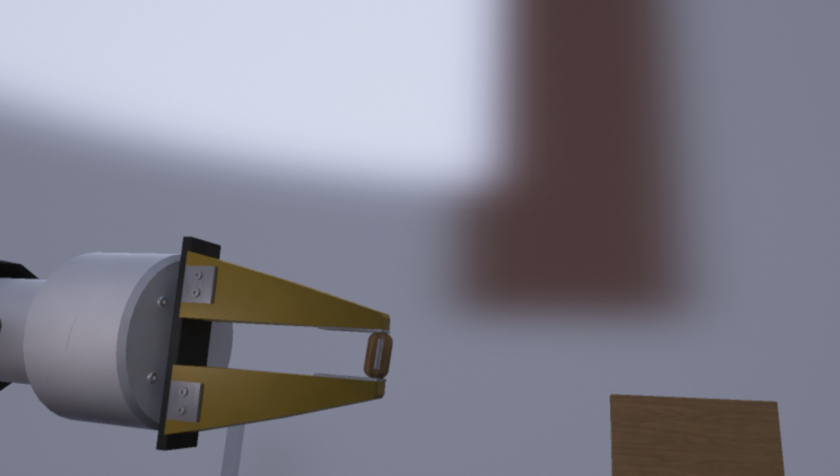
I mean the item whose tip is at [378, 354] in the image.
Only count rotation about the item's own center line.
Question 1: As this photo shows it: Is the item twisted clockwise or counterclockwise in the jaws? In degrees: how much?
Clockwise, 4.5°
